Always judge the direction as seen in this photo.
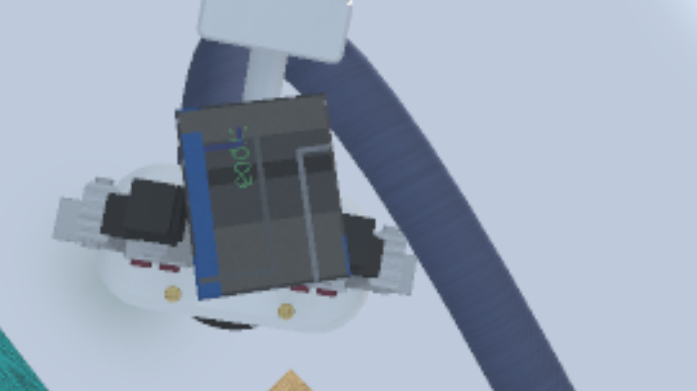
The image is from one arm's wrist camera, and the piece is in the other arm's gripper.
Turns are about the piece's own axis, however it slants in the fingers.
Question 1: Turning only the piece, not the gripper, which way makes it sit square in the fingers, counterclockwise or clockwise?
clockwise
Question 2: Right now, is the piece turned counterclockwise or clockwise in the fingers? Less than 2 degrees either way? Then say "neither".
counterclockwise
